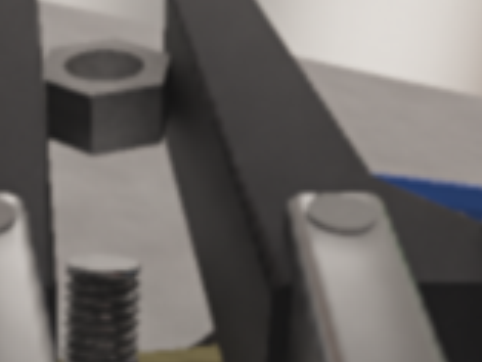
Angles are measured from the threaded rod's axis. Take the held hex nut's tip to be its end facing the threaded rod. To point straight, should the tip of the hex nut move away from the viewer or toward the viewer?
toward
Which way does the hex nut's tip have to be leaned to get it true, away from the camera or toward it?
Toward
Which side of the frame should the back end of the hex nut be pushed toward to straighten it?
Right
